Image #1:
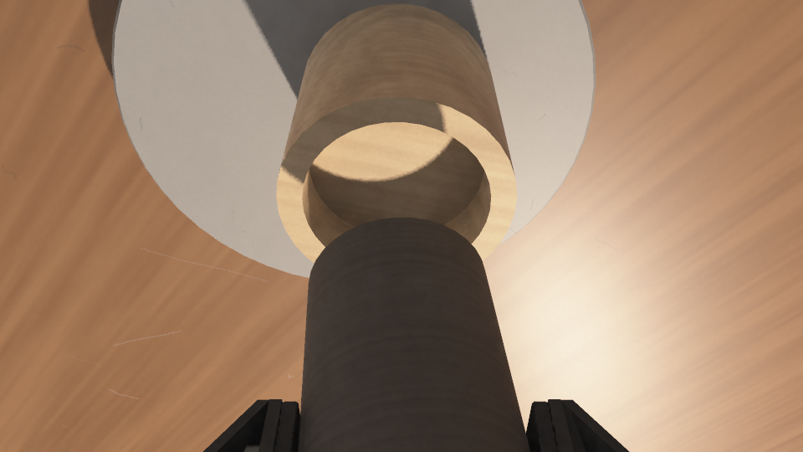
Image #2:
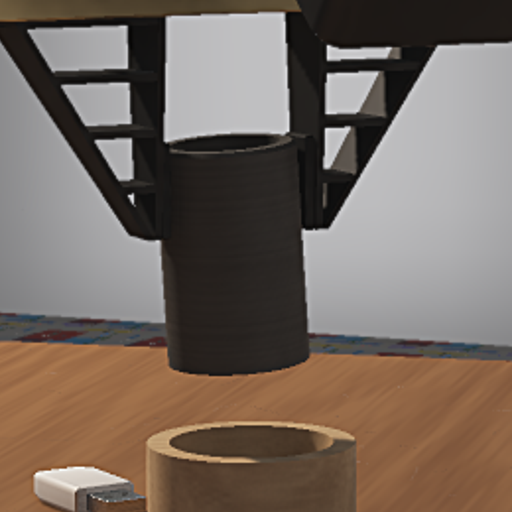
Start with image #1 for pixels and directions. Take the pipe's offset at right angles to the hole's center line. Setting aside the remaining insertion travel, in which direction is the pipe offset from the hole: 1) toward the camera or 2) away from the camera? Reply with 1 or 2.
2
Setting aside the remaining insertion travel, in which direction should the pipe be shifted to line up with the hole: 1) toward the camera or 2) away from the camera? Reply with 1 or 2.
1
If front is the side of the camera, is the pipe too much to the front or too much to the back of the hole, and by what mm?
Too much to the back, 5 mm.
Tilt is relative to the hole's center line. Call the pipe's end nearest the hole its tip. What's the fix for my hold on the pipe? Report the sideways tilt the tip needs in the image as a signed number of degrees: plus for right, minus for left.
4°
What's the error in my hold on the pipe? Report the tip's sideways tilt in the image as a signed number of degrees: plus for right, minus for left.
-4°
